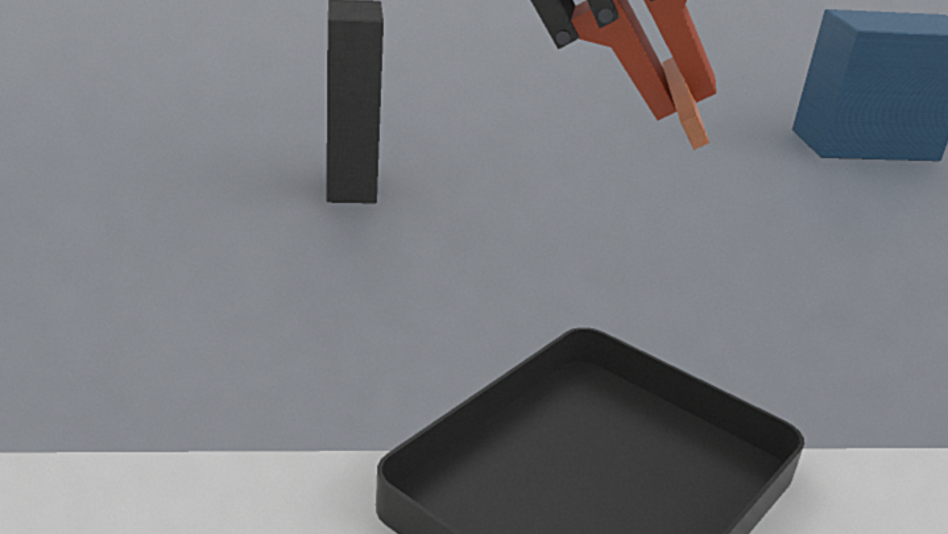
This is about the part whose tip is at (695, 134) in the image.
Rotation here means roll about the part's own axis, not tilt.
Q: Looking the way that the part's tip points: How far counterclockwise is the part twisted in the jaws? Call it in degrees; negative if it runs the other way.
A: 2
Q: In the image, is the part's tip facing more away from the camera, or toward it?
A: Toward
